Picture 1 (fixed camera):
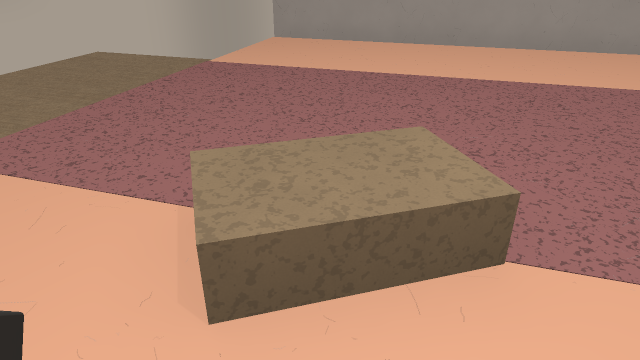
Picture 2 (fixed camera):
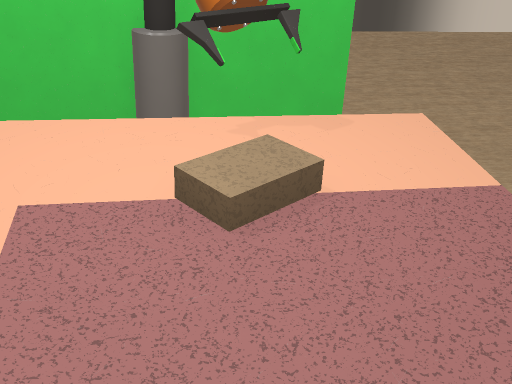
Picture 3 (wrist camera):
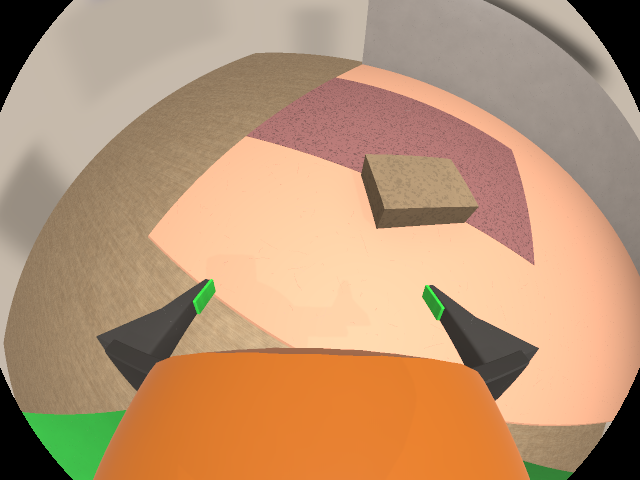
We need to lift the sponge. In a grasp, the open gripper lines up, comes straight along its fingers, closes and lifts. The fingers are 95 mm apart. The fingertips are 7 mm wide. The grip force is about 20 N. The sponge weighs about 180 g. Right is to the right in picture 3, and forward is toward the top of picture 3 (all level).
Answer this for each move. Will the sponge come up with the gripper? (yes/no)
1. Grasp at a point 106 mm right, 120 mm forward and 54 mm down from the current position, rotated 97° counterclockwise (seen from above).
yes
